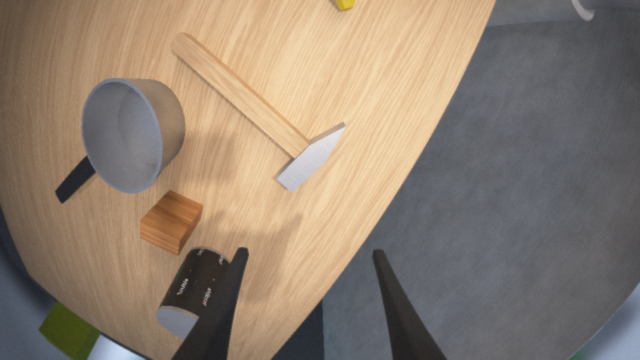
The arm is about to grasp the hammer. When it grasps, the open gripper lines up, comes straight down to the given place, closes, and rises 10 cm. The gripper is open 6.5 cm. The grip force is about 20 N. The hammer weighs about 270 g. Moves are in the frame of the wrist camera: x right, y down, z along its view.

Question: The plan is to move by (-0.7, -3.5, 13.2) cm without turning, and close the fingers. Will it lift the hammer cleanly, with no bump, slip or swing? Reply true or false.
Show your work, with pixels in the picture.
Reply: Open fingertips: (276, 181) and (339, 183)
Their height above the table: 1.0 cm
Way in: clear.
The fingers overlap it by 1.2 cm from their tips.
They meet a corner or a slope.
That's too steep for friction to hold.
Answer: false

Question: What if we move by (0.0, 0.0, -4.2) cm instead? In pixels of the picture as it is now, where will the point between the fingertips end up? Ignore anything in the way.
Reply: (306, 288)

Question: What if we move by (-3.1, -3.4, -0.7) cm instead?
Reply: (245, 188)

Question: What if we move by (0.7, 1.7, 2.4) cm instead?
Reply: (323, 267)

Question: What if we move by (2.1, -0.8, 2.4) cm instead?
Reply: (346, 228)
